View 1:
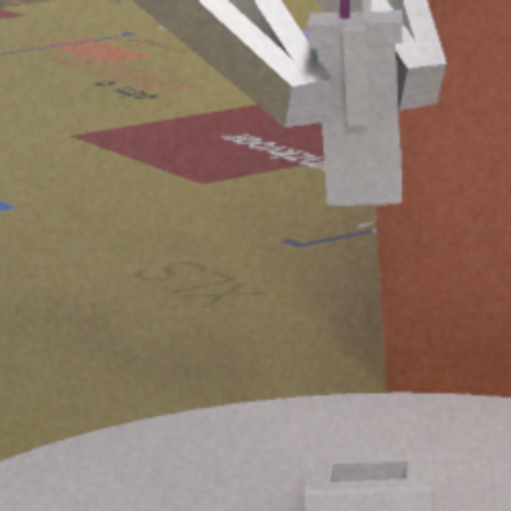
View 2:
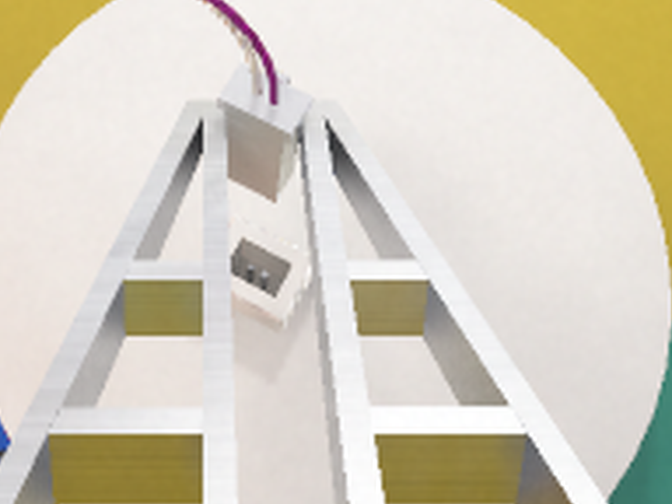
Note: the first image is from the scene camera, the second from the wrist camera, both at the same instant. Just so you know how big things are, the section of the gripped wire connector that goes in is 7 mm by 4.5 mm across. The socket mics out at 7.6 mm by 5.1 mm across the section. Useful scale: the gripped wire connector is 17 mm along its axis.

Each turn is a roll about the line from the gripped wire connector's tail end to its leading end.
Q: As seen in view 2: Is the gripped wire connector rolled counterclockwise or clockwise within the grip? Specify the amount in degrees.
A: Clockwise, 29°

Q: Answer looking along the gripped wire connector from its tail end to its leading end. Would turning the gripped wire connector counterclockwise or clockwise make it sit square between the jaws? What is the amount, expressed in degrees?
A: Counterclockwise, 29°

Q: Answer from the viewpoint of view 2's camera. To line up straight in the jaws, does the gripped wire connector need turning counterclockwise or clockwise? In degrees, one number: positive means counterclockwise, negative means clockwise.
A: +29

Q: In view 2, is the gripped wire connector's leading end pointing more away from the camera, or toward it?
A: Away
